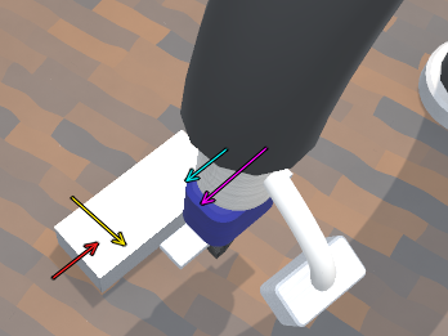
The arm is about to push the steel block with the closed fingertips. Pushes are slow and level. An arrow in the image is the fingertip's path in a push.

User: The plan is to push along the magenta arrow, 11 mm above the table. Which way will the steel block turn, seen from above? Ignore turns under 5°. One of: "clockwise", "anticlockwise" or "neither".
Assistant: clockwise
